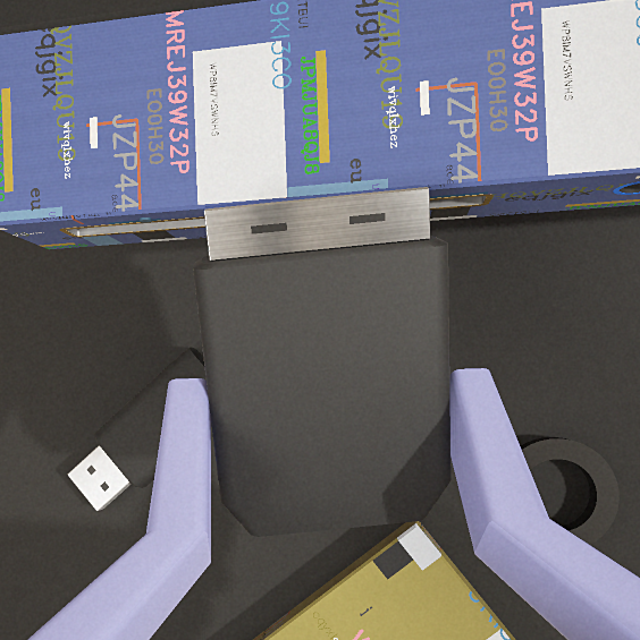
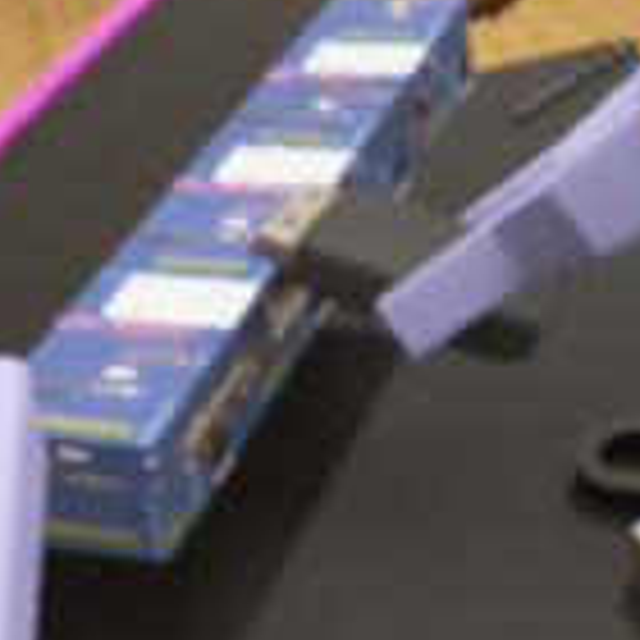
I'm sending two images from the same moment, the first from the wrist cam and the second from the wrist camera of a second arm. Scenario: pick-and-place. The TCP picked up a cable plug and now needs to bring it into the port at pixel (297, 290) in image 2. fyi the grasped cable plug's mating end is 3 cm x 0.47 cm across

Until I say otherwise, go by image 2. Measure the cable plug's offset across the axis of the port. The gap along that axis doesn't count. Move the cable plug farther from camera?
Yes

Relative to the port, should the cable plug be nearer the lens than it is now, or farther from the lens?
Farther

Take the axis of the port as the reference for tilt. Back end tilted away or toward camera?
away

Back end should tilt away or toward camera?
toward

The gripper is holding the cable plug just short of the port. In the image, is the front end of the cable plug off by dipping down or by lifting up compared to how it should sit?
up

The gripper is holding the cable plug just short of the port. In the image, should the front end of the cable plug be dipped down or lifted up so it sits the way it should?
down

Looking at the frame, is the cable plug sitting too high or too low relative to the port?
Too high

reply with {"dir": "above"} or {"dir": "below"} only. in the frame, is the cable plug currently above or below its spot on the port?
{"dir": "above"}

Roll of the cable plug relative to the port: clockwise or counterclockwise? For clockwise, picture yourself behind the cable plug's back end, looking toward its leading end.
clockwise

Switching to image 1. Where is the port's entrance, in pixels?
(384, 207)

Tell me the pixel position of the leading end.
(314, 196)

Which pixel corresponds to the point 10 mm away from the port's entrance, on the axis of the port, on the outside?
(386, 270)

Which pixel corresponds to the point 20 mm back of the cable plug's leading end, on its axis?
(323, 338)

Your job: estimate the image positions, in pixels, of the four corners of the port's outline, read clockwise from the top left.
(286, 211), (486, 195), (482, 204), (291, 219)

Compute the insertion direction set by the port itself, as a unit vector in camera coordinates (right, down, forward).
[-0.04, -1.00, 0.01]

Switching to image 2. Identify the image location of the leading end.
(279, 214)

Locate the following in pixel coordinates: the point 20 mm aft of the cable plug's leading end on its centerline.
(388, 255)

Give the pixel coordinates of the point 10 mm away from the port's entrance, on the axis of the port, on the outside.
(349, 294)

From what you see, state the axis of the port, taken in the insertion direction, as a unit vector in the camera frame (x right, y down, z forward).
[-0.94, -0.09, 0.33]

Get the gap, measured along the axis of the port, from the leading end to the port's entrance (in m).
0.003

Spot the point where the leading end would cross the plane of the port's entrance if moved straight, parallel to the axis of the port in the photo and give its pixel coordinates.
(265, 213)

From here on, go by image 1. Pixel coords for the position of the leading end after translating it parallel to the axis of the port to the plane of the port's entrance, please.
(313, 177)
